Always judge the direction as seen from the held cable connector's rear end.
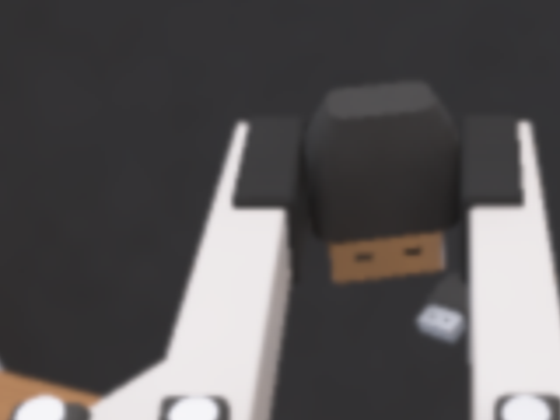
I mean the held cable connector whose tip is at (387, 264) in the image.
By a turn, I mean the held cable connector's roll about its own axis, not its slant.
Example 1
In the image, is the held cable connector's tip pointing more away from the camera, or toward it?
away

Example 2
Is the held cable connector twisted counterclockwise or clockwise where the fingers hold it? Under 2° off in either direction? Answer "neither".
counterclockwise
